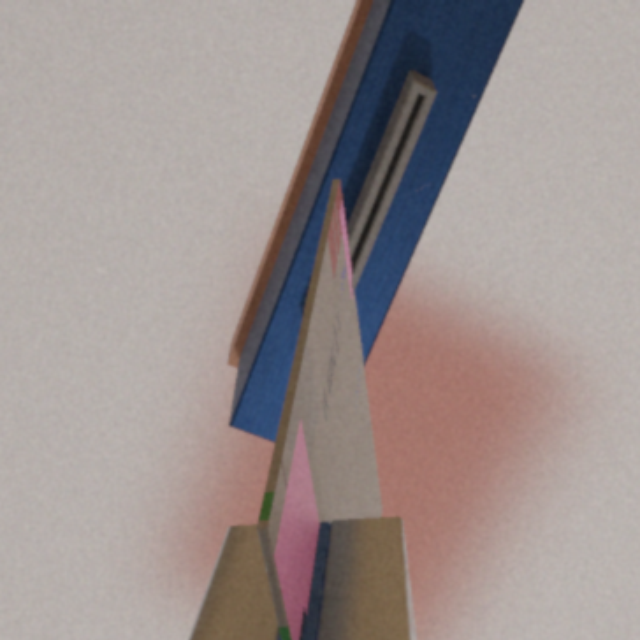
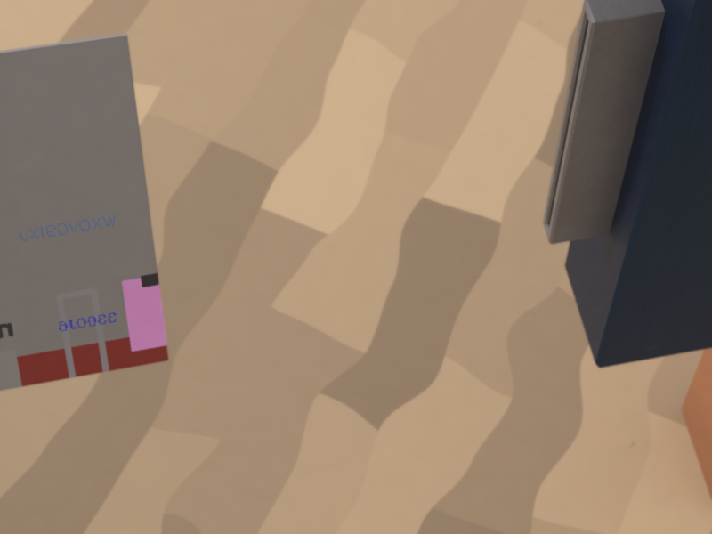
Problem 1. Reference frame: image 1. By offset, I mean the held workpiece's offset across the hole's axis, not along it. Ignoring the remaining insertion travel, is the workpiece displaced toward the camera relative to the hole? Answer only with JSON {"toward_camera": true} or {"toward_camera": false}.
{"toward_camera": false}
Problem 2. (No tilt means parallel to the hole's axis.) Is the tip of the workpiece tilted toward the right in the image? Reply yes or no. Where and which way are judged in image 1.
yes
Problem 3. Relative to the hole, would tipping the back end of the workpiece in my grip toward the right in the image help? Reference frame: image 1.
Yes
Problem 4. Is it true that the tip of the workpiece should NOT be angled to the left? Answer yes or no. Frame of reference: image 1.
no
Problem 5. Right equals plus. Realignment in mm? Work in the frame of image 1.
3.0 mm
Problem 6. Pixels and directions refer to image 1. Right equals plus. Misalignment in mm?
-3.0 mm
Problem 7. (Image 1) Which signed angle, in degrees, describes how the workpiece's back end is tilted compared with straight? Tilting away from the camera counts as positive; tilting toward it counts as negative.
+3°
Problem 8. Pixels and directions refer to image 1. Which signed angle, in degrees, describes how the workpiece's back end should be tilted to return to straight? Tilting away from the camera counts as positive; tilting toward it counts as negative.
-3°
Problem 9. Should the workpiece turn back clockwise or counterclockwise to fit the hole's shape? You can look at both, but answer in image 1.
clockwise
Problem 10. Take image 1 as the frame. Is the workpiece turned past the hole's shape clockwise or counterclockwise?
counterclockwise
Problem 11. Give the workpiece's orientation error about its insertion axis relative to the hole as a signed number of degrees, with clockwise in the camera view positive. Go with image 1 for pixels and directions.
-29°
